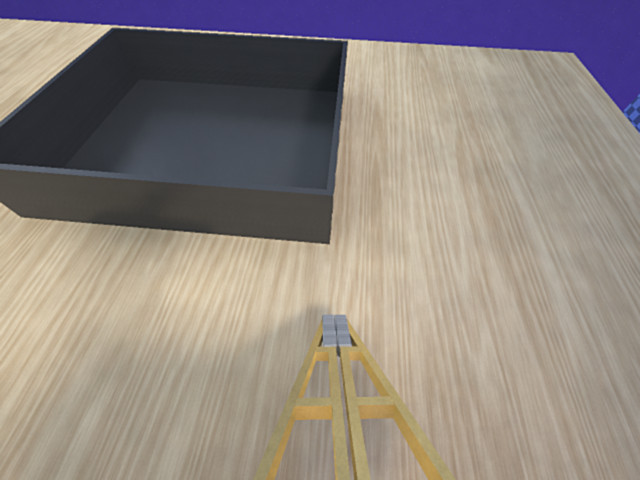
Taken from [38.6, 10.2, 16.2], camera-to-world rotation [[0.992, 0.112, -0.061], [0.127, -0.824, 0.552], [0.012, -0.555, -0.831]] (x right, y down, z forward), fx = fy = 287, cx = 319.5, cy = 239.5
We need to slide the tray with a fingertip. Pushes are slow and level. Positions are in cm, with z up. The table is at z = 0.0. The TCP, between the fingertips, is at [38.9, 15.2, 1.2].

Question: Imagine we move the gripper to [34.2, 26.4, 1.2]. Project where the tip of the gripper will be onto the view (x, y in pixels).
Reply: [286, 166]

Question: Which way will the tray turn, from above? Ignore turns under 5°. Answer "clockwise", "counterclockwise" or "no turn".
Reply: counterclockwise

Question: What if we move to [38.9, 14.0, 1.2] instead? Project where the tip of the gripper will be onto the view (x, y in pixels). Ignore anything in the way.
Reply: [331, 342]
